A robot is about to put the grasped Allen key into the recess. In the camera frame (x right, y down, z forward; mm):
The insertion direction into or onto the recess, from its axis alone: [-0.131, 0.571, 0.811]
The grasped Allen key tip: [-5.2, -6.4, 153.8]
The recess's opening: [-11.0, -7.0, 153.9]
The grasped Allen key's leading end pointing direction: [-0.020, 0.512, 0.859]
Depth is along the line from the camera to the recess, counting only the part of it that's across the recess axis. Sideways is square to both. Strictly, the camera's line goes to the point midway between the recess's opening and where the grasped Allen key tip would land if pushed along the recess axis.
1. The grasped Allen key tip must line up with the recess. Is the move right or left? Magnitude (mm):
left, 5.9 mm

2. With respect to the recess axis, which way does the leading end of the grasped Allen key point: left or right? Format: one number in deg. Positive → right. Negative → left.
6

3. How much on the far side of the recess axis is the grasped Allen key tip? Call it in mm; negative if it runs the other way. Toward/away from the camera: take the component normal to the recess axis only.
-0.1

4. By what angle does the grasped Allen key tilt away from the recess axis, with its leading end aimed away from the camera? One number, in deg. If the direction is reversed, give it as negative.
5
